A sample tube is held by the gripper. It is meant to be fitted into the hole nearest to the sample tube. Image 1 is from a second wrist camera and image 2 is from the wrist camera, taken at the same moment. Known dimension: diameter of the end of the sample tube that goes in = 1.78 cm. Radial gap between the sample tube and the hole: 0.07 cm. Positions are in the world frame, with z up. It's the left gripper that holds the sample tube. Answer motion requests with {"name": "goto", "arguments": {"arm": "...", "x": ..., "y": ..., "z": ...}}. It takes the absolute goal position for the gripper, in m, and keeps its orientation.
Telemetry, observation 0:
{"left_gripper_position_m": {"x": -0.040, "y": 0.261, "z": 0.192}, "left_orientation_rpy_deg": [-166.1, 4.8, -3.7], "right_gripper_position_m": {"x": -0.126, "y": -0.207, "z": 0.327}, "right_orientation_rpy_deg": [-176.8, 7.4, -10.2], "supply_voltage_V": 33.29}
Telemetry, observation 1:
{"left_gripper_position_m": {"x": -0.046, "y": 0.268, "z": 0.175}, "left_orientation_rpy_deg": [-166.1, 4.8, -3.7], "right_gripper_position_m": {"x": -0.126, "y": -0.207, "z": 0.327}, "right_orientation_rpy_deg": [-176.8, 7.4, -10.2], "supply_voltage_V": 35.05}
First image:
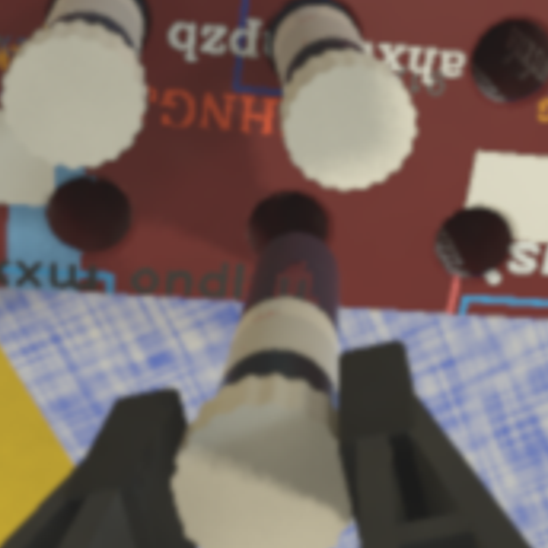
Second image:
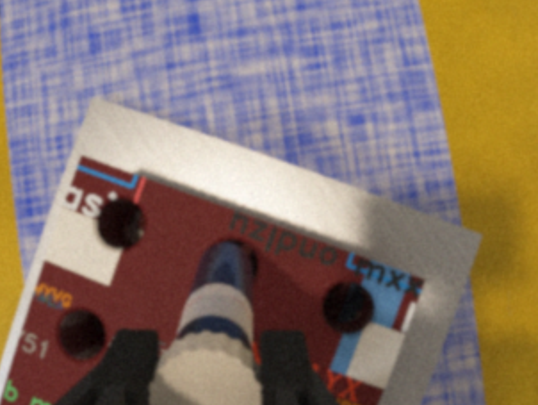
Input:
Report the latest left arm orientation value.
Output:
[-166.1, 4.8, -3.7]
